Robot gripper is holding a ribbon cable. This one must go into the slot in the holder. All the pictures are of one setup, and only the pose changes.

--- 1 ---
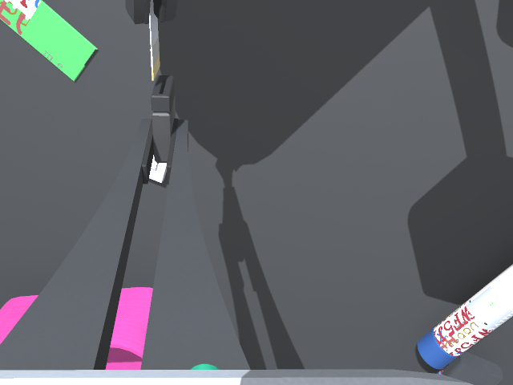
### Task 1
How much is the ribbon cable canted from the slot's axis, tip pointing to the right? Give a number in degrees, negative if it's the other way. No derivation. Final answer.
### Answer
0
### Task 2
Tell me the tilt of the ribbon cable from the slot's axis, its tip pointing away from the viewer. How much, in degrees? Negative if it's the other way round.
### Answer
0
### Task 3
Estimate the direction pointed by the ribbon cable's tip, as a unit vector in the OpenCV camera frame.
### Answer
[-0.05, 0.84, 0.53]

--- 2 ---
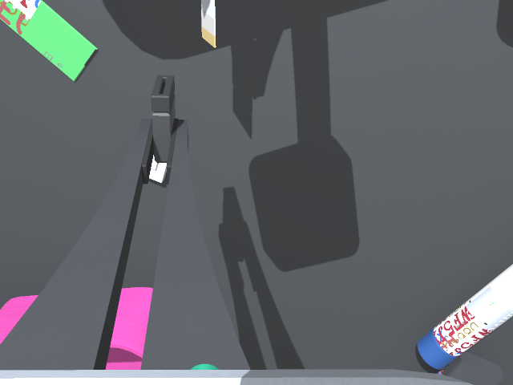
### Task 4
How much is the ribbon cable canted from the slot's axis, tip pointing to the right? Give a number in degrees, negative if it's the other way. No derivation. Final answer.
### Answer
1
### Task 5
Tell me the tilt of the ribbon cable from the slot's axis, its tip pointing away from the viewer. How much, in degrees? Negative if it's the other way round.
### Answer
0
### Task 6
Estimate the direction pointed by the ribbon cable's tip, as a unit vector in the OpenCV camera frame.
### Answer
[-0.03, 0.84, 0.54]
